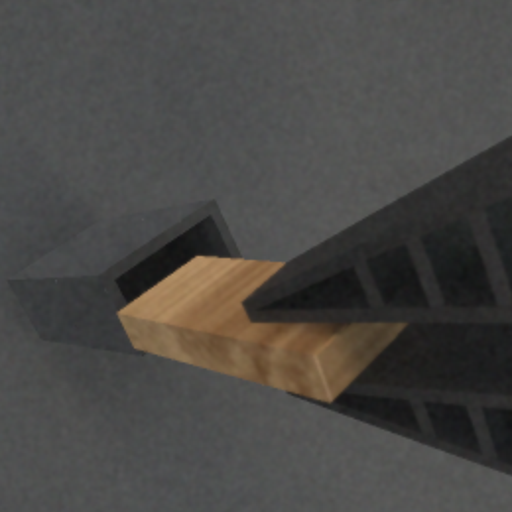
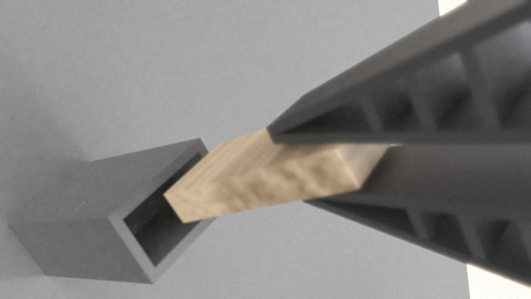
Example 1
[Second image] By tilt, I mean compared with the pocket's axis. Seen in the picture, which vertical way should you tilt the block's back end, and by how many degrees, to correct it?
Down, 5°
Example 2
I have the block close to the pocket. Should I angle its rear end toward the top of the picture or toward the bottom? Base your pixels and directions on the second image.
Bottom
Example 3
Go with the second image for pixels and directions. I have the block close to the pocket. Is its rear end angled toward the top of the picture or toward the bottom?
Top
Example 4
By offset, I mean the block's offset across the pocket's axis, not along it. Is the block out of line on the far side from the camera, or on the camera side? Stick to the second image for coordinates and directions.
On the far side from the camera, 4.6 mm.
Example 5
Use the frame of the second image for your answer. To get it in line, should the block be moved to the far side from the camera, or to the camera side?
To the camera side, 4.6 mm.
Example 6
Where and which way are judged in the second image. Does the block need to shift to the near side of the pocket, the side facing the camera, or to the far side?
near
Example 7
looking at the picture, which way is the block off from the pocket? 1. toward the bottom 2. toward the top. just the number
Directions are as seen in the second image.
2
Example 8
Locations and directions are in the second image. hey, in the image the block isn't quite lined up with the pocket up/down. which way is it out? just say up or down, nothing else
up
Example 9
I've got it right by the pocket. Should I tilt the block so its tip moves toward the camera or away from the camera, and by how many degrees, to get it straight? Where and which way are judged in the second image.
Tip toward the camera, 2°
